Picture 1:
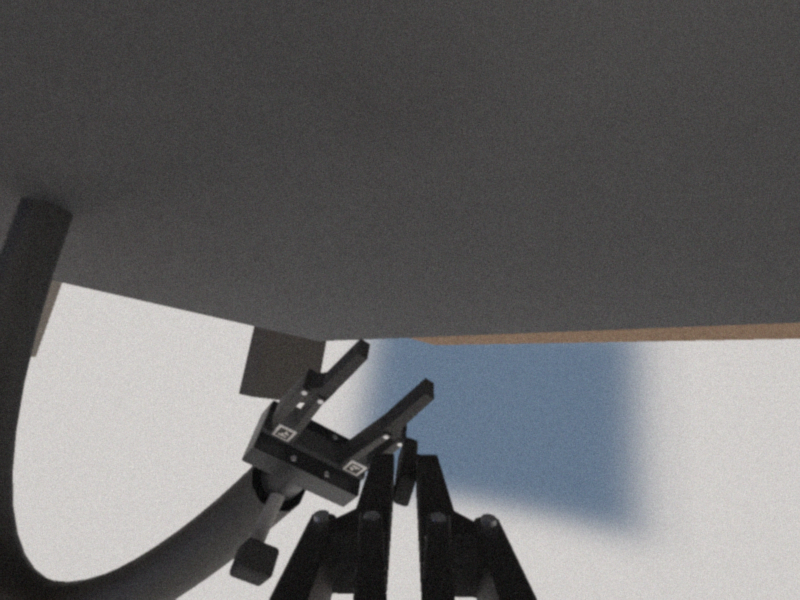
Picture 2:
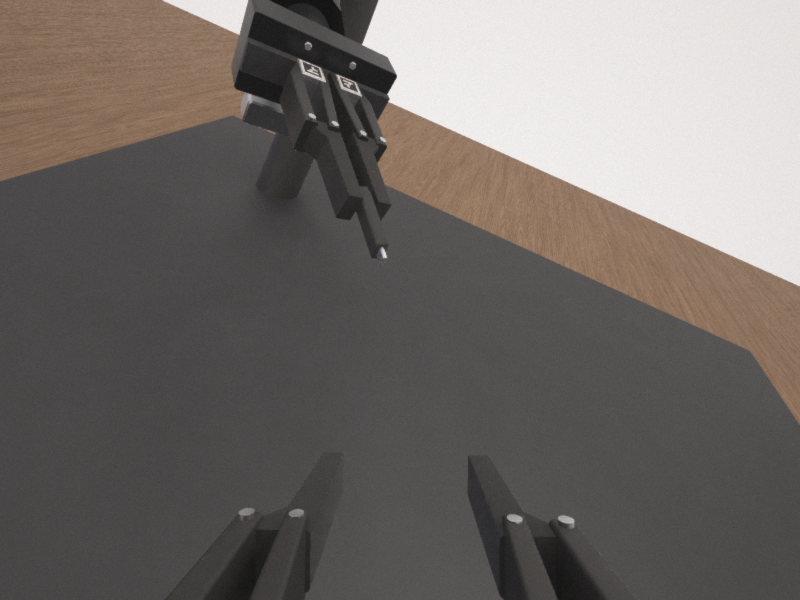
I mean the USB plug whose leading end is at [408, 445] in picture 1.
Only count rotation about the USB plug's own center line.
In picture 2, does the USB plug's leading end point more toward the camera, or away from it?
Toward
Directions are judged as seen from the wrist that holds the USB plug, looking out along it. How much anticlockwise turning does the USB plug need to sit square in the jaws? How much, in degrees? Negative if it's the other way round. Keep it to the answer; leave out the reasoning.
+16
